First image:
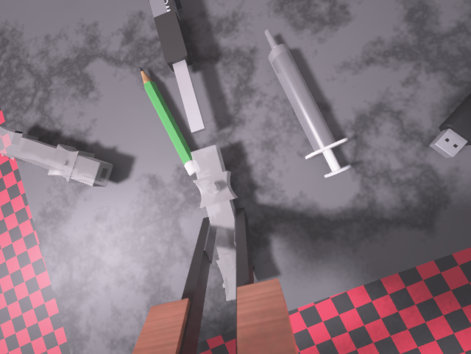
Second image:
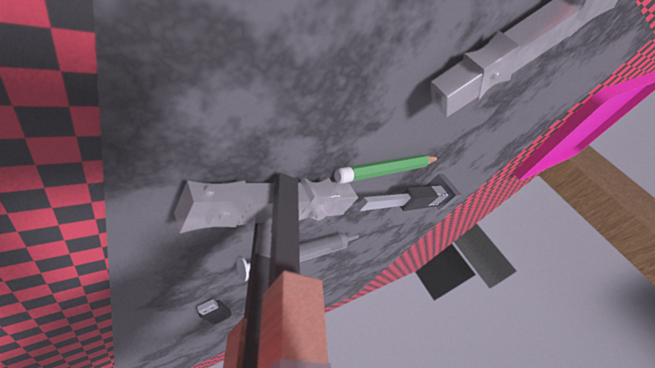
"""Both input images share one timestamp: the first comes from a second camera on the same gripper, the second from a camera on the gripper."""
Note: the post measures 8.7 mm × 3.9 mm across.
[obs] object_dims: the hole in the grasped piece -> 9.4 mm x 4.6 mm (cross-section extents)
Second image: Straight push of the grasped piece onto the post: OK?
No. Move the grasped piece 4 mm down in the image and 3 mm closer to the camera. Then slide it straight on.
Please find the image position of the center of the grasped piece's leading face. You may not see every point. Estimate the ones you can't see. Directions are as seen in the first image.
[205, 150]
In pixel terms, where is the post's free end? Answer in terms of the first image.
[198, 131]
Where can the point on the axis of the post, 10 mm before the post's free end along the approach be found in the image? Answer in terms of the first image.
[203, 146]
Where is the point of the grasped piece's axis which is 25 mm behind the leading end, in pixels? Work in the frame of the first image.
[215, 187]
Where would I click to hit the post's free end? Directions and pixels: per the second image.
[362, 204]
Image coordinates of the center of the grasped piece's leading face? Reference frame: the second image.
[345, 198]
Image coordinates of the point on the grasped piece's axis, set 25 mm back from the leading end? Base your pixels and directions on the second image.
[313, 200]
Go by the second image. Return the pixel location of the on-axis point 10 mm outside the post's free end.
[350, 205]
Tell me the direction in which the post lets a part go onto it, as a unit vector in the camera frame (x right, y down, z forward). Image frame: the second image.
[0.73, -0.01, 0.68]
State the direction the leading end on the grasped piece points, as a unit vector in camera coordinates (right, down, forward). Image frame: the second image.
[0.73, 0.01, 0.69]
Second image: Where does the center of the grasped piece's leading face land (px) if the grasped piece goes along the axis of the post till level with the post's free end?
[358, 197]
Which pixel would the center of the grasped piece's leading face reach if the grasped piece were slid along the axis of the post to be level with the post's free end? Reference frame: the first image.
[201, 133]
